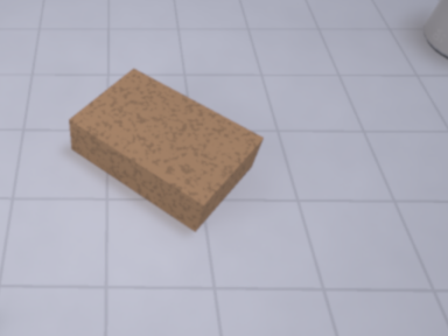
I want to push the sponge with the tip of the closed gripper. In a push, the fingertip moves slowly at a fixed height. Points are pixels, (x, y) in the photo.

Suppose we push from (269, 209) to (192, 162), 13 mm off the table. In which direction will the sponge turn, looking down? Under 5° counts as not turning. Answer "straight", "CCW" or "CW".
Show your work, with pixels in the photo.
In the photo, it goes mostly left.
The center of mass is at (162, 143).
The push's line passes through the center of mass.
Pushing left, through the center of mass, slides it with almost no turn.
Answer: straight
